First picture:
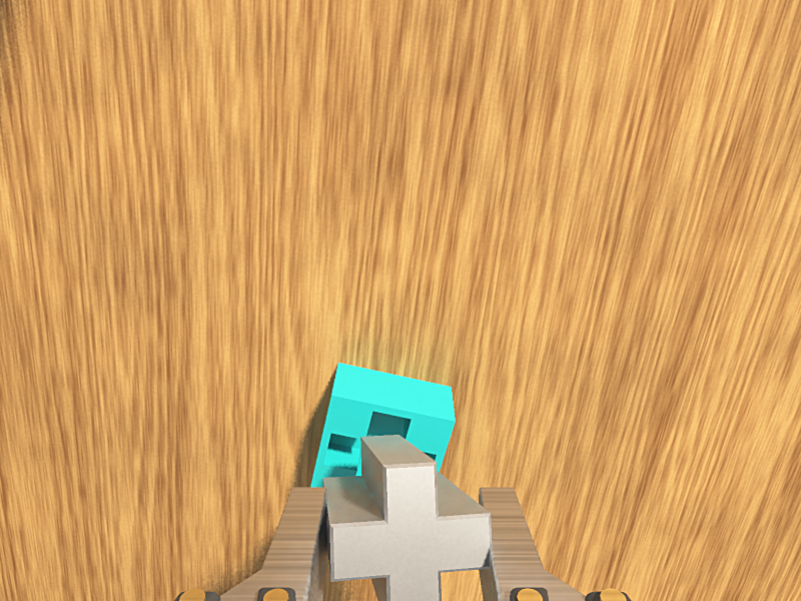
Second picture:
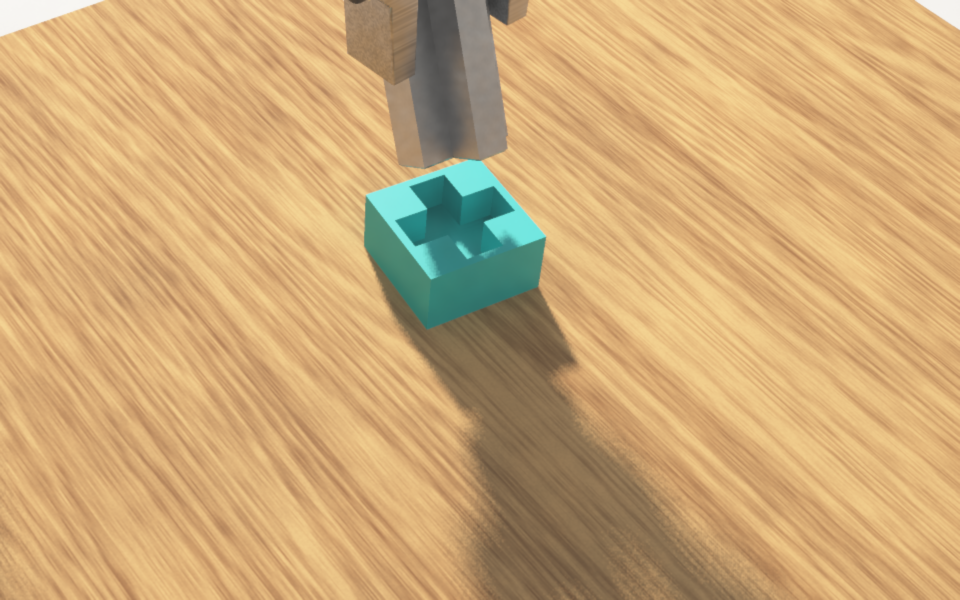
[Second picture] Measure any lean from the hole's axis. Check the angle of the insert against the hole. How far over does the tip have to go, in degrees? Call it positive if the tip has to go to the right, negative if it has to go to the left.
-14°
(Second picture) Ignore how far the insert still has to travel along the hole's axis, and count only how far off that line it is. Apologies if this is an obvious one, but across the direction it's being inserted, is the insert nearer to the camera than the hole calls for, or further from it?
further
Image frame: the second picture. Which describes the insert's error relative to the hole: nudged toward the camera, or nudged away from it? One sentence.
It's nudged away from the camera.
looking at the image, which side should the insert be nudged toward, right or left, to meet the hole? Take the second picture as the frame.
right
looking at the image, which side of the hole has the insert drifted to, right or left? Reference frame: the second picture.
left
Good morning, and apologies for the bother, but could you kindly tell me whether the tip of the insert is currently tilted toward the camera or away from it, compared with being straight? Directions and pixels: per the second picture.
Toward
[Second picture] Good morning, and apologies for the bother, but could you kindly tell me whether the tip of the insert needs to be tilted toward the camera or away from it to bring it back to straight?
Away
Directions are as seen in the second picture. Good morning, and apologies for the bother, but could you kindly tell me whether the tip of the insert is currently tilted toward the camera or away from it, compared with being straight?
Toward
